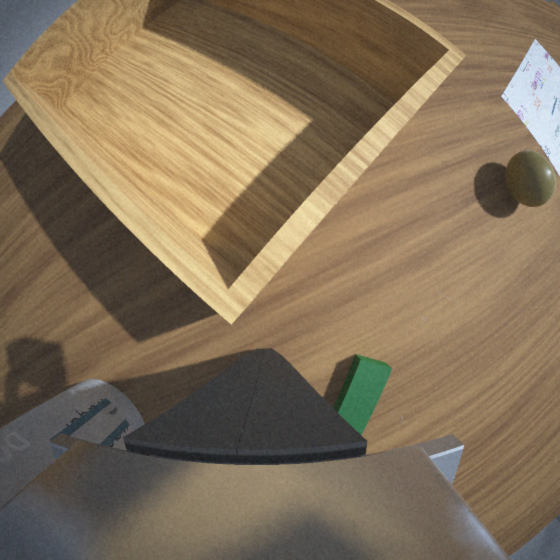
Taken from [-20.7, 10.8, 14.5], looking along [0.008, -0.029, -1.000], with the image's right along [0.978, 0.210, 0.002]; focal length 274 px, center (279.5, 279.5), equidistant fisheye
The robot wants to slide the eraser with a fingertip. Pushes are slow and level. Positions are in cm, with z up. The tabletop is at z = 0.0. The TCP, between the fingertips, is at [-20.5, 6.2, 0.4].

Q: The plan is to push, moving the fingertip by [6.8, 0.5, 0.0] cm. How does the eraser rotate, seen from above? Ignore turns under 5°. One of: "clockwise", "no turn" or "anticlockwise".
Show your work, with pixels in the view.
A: The push goes from [264, 358] to [385, 370].
In the view, it goes mostly right.
The center of mass is at [357, 400].
The push's line passes above the center of mass.
Pushing right, above the center of mass, turns it clockwise.
Answer: clockwise
